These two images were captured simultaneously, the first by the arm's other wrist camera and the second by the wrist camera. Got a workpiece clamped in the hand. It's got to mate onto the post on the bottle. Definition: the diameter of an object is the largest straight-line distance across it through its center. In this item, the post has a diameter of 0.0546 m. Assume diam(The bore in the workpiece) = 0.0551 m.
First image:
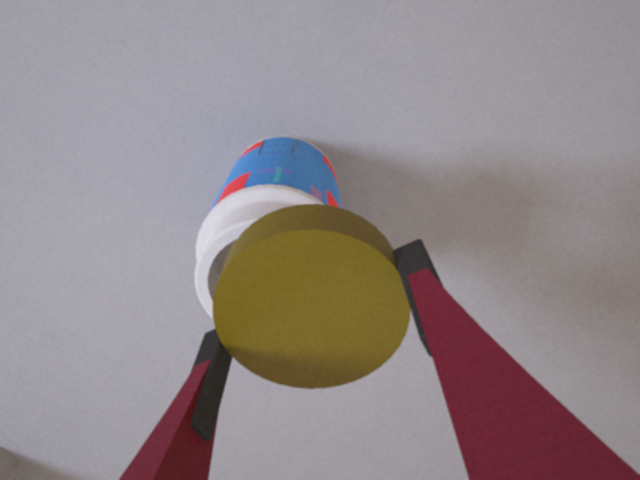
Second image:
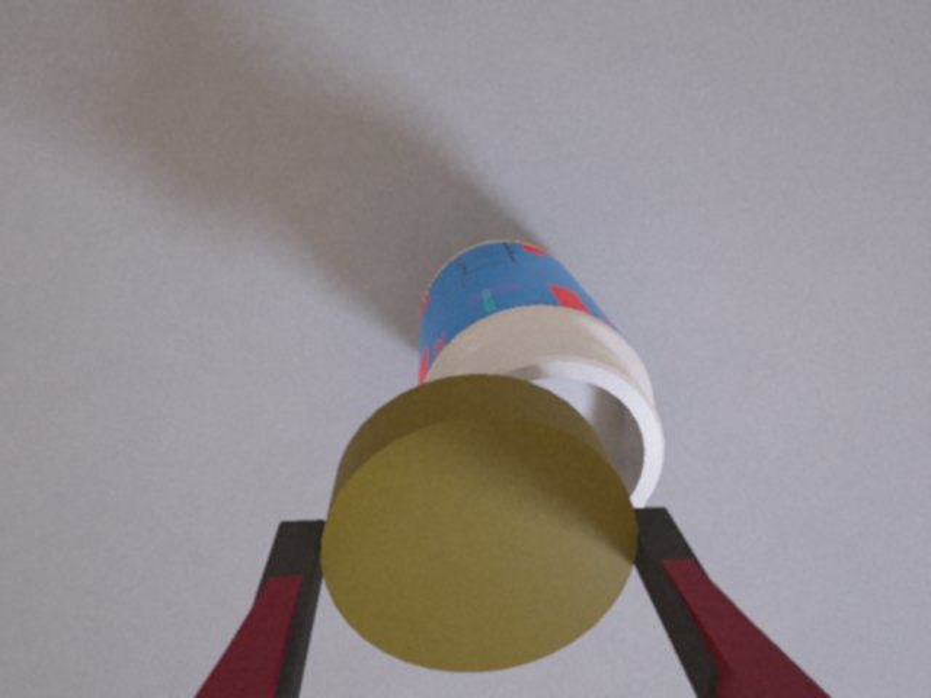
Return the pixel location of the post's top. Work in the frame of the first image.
(268, 286)
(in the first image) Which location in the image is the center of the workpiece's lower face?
(312, 284)
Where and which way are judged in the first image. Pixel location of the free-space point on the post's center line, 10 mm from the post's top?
(265, 302)
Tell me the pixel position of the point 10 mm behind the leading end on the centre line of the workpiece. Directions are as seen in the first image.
(311, 302)
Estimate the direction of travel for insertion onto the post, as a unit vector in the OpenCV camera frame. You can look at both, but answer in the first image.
[-0.02, -0.46, 0.89]
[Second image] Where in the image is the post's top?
(550, 464)
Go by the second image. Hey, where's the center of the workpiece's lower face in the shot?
(473, 499)
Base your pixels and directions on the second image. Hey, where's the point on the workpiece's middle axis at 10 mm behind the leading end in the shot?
(477, 529)
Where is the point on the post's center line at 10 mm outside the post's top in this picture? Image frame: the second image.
(558, 489)
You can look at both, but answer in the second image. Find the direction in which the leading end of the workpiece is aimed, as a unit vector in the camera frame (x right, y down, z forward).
[-0.07, -0.37, 0.93]
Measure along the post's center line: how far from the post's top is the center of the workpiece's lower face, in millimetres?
12 mm
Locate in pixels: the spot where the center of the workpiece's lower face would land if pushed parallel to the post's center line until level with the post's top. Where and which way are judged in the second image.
(470, 467)
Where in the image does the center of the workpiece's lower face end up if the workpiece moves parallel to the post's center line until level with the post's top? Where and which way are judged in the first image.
(312, 265)
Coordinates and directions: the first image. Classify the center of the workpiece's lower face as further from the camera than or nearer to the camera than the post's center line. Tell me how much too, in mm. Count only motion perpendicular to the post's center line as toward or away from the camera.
nearer, 11 mm
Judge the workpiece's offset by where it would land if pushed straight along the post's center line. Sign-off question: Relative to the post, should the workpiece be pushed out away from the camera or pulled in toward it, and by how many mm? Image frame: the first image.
Out away from the camera, 11 mm
